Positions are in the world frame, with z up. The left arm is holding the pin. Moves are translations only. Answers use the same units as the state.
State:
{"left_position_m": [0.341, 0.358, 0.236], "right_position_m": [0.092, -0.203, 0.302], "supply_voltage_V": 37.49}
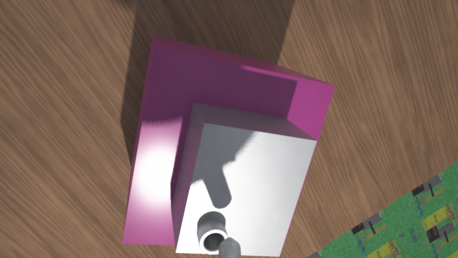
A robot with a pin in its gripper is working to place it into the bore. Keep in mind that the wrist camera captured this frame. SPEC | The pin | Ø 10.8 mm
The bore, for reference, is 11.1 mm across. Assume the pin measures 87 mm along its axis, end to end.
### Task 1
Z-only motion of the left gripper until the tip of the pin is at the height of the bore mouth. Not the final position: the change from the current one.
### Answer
[0.000, 0.000, -0.008]
